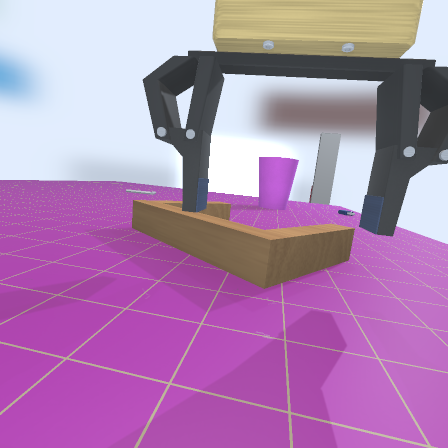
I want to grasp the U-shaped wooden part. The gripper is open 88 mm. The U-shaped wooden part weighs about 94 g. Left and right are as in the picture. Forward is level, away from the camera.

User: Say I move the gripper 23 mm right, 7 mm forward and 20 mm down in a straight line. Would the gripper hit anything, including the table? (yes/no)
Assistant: yes
